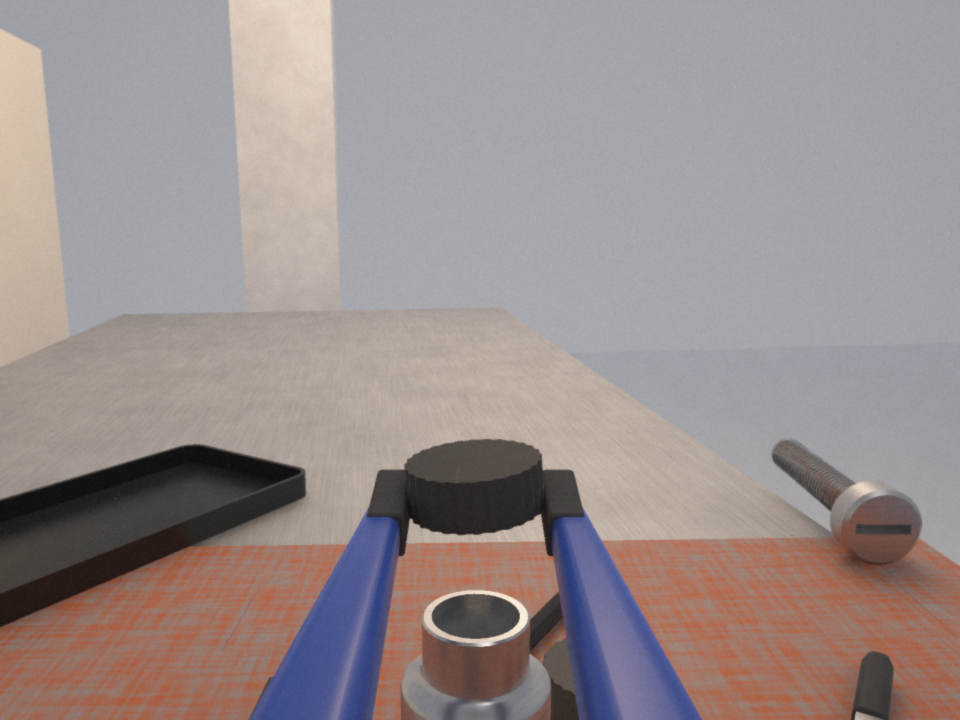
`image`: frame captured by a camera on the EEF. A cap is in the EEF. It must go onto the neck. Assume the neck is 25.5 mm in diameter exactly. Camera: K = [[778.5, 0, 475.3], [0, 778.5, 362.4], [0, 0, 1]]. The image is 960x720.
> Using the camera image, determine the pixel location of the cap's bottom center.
(476, 507)

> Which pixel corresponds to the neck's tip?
(475, 615)

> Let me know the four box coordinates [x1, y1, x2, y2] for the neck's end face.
[423, 590, 527, 643]

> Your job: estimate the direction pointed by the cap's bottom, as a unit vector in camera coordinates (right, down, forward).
[0.08, 0.98, 0.19]

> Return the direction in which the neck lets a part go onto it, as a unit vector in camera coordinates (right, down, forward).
[0.00, 0.98, 0.19]

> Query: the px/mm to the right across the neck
4.3

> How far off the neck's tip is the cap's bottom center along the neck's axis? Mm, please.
26.8 mm

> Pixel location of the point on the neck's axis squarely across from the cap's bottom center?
(475, 507)

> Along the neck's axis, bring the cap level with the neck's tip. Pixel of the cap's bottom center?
(476, 615)

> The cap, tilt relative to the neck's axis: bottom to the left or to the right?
Right

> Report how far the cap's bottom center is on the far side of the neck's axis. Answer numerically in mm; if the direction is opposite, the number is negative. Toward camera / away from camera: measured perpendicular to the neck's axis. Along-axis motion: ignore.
0.0

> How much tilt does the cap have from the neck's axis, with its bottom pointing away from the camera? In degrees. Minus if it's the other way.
0
